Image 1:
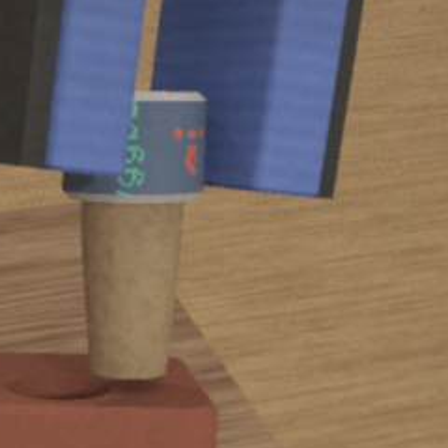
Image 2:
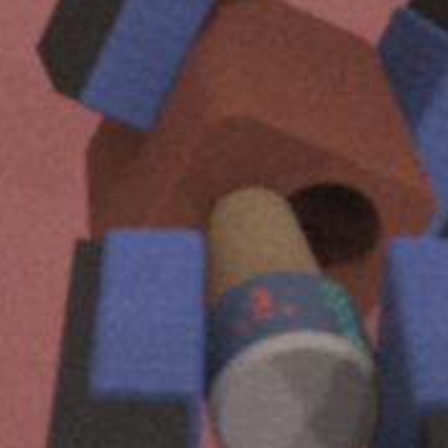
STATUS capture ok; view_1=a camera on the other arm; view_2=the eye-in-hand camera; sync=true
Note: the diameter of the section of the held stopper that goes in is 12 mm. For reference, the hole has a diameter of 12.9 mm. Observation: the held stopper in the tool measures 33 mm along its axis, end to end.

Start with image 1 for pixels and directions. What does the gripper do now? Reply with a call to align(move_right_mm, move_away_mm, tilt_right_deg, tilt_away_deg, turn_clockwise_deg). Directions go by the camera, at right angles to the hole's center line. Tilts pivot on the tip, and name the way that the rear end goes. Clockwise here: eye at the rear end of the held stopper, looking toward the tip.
align(-8.5, -2.3, 1, 1, 0)
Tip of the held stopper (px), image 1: (127, 370)
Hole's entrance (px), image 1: (57, 388)
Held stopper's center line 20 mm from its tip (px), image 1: (131, 207)
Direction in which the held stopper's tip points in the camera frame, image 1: [0.00, 0.97, 0.22]
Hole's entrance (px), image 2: (323, 232)
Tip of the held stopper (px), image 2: (251, 225)
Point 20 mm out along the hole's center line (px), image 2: (353, 335)
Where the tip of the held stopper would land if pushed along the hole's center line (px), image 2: (249, 216)
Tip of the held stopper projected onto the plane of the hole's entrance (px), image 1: (126, 386)
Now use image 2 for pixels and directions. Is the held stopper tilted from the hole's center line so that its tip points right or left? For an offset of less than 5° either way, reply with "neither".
neither
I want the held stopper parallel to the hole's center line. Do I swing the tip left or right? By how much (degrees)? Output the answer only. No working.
Right, 1°
